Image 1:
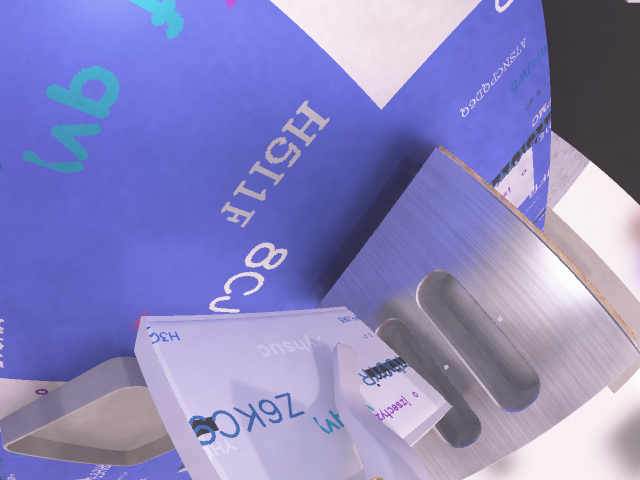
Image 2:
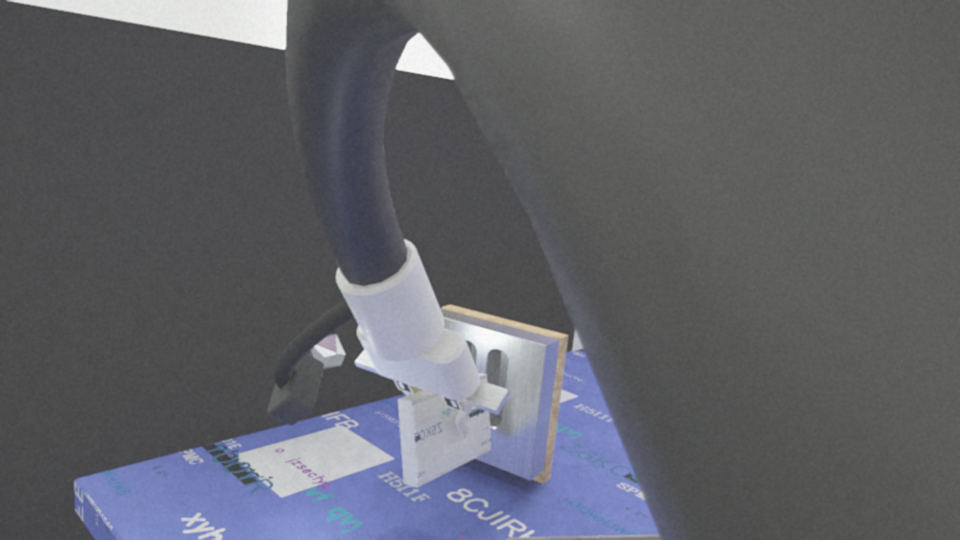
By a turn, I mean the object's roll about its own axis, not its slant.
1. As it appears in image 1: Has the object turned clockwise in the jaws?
No

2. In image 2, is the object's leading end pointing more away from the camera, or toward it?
Away
